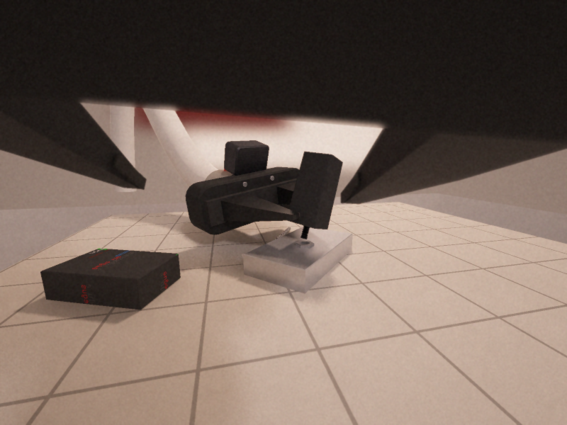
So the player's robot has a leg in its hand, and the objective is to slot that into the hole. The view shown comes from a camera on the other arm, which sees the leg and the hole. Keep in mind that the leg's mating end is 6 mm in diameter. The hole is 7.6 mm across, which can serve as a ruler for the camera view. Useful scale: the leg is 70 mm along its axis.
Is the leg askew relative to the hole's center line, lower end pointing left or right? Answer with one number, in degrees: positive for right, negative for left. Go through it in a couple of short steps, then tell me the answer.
Lower end at (303,238)
50 mm back along its center line: (318,180)
If it were straight, that would be at (304,178)
The difference has a component of 13.7 px right
At about 1.24 px/mm, that's 13.7 / 1.24 = 11.0 mm
Its top leans asin(11.0 / 50) = 13° that way, so its lower end points left
Answer: -13
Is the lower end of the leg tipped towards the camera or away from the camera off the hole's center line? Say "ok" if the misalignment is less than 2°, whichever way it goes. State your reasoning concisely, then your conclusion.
If it were straight, the leg would be seen about 72° from end-on
It's seen about 82° from end-on
Its top leans 82 - 72 = 10° away from the camera, so its lower end points towards the camera
Answer: towards
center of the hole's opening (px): (305,242)
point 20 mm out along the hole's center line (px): (305,219)
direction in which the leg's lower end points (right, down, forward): [-0.23, 0.97, 0.05]
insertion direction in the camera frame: [0.00, 0.98, 0.21]
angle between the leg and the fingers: 92°
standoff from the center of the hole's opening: 3.0 mm
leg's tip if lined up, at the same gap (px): (305,239)
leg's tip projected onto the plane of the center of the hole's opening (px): (303,241)
